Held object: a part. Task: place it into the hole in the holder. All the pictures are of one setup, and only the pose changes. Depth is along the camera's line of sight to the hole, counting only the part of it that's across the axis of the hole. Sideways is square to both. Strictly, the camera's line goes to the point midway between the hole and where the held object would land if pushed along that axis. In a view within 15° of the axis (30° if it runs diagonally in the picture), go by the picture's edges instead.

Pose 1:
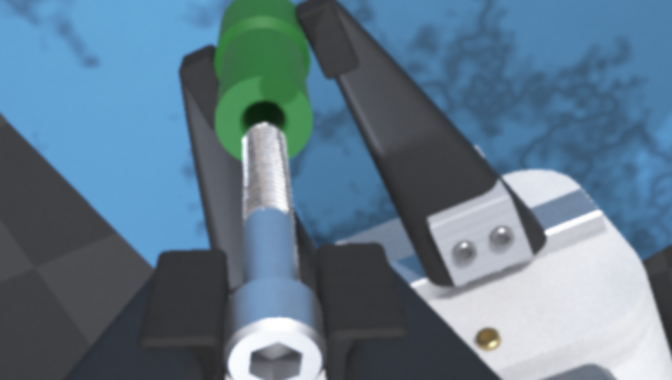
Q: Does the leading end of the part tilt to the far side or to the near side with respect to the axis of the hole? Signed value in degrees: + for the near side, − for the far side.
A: +4

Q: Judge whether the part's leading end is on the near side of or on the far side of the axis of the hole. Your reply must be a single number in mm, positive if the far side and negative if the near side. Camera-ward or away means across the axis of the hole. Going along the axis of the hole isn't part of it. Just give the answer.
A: 0

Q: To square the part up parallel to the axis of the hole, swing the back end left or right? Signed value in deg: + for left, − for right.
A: +1

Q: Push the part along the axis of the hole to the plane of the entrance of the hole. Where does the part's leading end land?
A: [264, 121]

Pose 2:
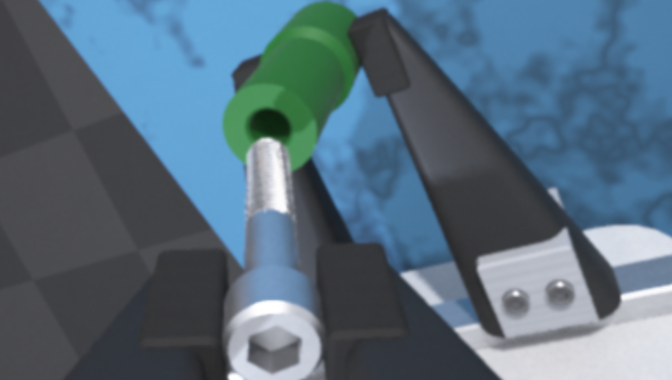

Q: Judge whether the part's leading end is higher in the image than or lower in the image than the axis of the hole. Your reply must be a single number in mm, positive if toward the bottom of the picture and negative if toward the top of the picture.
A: +2

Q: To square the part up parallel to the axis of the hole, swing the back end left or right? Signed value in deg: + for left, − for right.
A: +16

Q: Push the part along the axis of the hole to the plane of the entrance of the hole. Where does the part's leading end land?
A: [277, 141]

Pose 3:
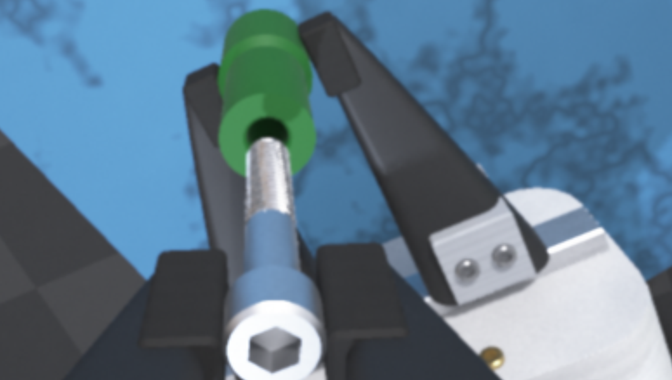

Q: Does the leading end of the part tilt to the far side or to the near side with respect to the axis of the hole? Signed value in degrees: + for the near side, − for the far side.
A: 0

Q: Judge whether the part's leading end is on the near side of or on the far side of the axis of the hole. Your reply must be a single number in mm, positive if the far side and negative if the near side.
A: 0

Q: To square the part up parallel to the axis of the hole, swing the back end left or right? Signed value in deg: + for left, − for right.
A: 0

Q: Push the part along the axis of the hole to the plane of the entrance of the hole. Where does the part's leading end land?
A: [267, 138]

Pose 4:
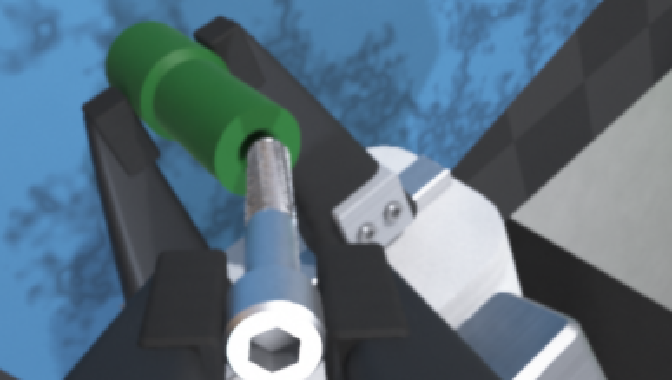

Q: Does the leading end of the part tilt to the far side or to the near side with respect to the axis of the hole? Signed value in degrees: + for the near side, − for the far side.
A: -22

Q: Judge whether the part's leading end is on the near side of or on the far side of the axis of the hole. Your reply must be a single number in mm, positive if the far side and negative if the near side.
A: -1

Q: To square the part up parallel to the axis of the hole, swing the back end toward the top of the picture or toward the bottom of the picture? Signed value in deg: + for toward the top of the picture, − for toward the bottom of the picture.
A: +20

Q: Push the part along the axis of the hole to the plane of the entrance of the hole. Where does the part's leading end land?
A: [253, 145]

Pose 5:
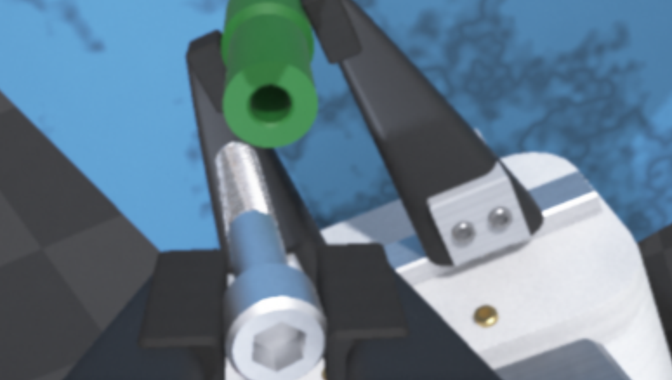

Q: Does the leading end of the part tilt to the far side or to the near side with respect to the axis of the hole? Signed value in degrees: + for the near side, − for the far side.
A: -4

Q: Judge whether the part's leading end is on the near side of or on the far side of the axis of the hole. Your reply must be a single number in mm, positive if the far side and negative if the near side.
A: +4

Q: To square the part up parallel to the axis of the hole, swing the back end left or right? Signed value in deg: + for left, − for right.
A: +7

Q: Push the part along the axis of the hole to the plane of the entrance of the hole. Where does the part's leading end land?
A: [238, 127]
